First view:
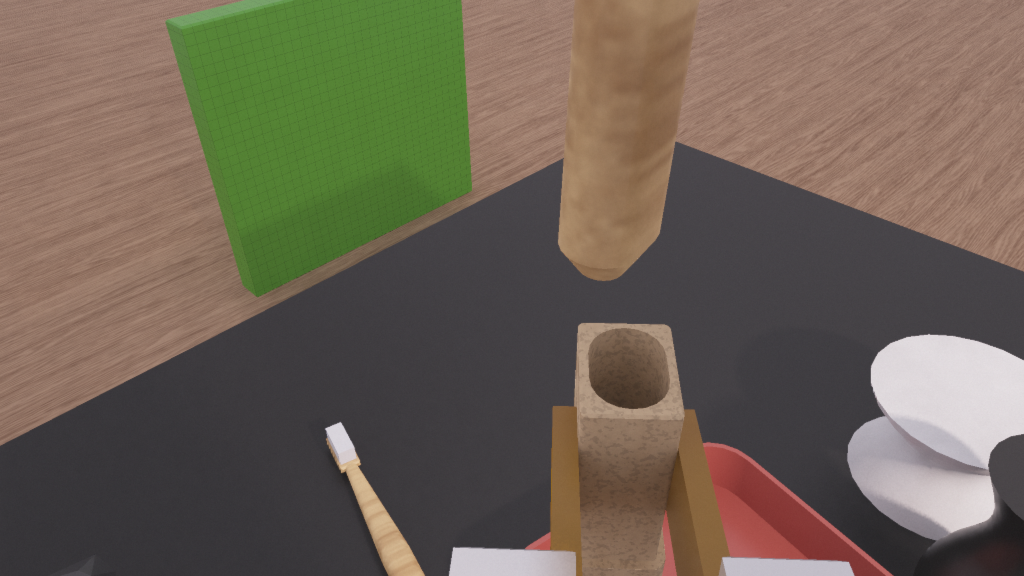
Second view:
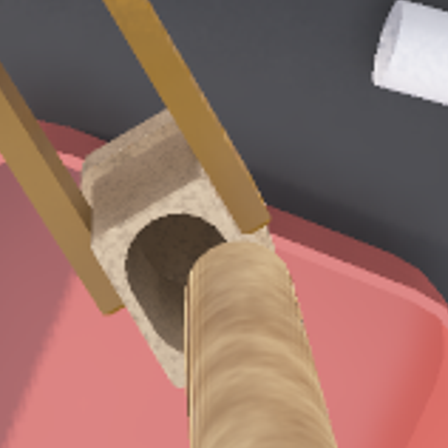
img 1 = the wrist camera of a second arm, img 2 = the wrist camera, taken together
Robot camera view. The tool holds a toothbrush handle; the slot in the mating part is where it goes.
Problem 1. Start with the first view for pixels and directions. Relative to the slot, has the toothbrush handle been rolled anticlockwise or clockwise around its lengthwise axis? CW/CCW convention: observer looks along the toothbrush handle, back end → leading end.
Clockwise
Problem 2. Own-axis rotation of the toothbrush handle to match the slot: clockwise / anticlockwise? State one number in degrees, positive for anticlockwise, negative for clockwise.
33
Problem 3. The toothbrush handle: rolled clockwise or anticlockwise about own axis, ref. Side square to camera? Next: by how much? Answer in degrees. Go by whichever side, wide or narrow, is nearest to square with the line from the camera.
Clockwise, 26 degrees
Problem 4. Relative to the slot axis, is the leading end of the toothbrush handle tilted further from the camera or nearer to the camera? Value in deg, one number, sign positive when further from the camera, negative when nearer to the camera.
-1
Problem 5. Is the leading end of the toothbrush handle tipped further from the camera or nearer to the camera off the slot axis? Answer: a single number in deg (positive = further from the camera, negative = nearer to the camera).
-1
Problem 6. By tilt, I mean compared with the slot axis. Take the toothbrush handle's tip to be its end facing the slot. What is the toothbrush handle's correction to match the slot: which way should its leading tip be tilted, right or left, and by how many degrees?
Right, 2 degrees
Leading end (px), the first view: (606, 260)
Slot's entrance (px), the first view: (628, 366)
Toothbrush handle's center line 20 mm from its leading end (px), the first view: (624, 115)
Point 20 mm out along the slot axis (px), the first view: (641, 255)
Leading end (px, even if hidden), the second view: (236, 306)
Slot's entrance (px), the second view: (189, 285)
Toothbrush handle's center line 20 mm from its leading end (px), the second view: (245, 367)
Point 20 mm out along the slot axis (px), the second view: (198, 331)
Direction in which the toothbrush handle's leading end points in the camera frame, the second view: [0.04, -0.25, 0.97]
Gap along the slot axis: 0.0193 m
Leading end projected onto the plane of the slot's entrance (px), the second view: (225, 263)
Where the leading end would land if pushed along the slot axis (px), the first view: (597, 366)
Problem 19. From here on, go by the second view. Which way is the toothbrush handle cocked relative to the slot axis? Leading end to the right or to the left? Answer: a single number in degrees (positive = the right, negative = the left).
1
